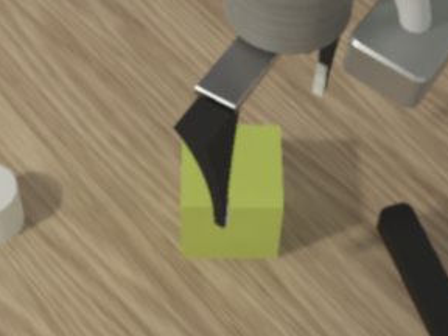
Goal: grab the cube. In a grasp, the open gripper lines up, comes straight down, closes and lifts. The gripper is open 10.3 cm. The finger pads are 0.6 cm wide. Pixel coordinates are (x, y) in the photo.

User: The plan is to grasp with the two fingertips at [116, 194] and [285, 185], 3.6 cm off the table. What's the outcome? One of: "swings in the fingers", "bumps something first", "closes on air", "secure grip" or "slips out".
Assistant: secure grip
